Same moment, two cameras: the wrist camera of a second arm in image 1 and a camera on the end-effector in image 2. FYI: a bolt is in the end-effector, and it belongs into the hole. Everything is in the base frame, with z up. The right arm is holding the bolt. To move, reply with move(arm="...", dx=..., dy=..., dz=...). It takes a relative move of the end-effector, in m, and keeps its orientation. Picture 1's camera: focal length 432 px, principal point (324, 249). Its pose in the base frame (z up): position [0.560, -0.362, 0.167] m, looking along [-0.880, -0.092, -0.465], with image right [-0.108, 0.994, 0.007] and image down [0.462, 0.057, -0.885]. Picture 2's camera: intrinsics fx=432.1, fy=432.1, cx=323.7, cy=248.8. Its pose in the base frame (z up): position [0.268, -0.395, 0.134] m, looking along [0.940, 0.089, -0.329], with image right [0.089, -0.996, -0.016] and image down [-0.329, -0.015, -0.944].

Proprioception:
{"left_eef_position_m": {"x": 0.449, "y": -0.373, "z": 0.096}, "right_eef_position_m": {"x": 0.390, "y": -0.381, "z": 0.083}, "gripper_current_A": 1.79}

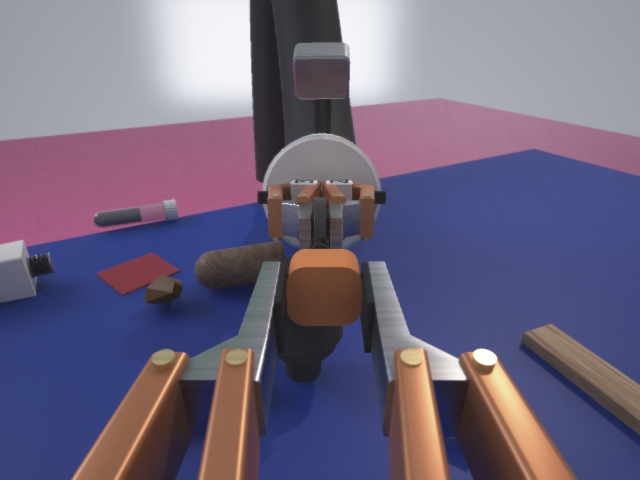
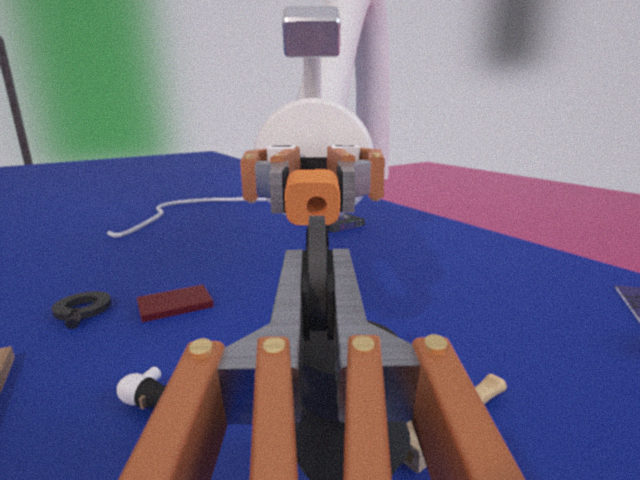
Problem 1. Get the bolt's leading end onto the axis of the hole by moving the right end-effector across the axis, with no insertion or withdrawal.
move(arm="right", dx=0.000, dy=0.000, dz=0.000)
